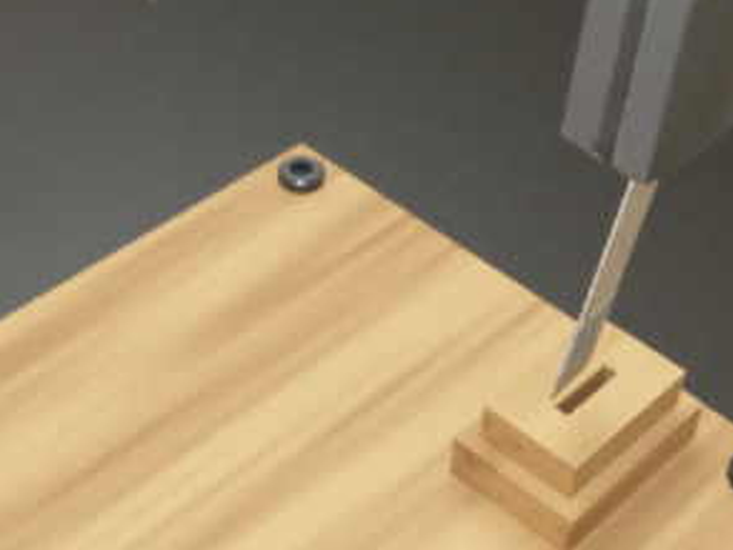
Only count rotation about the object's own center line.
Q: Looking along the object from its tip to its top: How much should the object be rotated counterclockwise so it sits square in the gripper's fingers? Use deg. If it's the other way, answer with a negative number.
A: 8.1

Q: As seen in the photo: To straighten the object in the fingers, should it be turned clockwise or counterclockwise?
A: Clockwise

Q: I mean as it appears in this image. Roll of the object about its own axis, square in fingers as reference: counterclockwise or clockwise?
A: Counterclockwise
